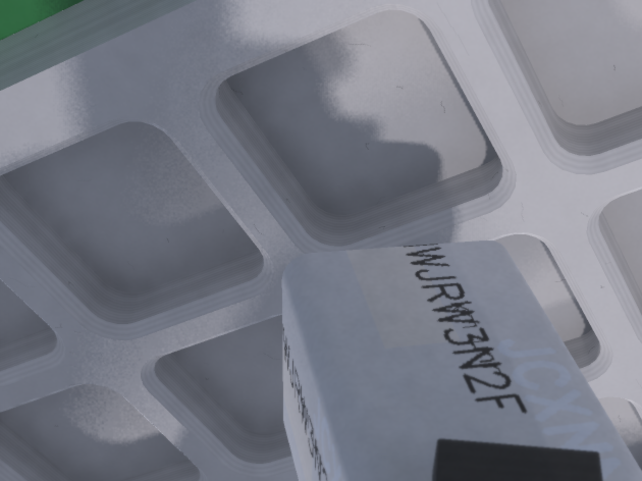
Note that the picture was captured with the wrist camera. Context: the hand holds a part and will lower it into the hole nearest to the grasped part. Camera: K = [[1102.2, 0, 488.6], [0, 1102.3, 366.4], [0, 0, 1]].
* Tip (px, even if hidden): (393, 339)
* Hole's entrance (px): (362, 146)
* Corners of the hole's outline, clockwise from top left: (197, 97), (411, 5), (514, 192), (321, 262)
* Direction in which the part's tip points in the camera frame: [-0.30, -0.59, 0.74]
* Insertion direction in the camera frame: [0.00, -0.73, 0.68]
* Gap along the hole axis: 27.2 mm
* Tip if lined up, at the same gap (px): (345, 270)
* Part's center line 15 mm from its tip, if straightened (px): (386, 421)

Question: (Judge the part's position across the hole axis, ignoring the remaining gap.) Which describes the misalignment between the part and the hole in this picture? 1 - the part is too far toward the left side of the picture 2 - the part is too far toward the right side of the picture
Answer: 2

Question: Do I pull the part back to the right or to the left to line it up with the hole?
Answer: left

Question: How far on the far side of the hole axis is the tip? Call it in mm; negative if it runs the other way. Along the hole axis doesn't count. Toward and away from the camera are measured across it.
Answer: 11.9

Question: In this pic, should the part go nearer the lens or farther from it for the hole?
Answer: Nearer

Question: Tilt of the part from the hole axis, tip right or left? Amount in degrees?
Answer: 16° left

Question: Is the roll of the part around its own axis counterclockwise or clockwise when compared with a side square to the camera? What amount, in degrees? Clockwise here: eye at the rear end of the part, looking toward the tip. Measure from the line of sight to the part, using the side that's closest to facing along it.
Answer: 21° clockwise

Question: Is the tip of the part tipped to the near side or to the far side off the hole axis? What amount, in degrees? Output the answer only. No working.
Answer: 11° to the far side

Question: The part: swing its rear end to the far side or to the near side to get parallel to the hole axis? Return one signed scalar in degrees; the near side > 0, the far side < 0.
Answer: -11

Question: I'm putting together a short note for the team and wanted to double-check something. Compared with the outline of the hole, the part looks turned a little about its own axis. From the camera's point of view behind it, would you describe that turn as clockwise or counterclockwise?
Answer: Clockwise

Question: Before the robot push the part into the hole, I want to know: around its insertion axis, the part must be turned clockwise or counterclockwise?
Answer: Counterclockwise
